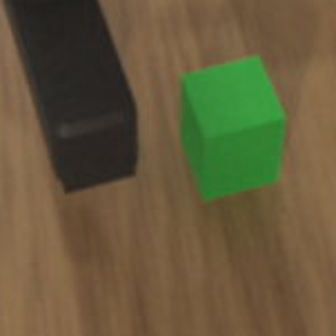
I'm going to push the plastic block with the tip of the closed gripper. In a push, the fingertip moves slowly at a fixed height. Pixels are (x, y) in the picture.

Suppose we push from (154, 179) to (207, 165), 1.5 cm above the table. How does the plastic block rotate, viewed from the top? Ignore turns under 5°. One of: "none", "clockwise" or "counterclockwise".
counterclockwise
